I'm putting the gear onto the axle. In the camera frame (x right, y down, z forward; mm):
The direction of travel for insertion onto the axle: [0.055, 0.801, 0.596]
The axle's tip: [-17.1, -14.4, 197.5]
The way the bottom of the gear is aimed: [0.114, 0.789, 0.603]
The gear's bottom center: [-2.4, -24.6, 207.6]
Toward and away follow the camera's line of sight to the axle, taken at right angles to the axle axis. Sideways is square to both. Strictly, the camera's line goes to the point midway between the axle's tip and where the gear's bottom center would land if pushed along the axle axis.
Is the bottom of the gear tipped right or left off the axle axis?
Right
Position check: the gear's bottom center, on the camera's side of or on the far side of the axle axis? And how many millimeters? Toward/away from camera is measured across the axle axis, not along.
Far side, 12.9 mm
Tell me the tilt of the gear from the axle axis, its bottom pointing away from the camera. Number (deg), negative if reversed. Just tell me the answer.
0
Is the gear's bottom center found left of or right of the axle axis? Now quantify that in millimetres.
Right, 16.0 mm
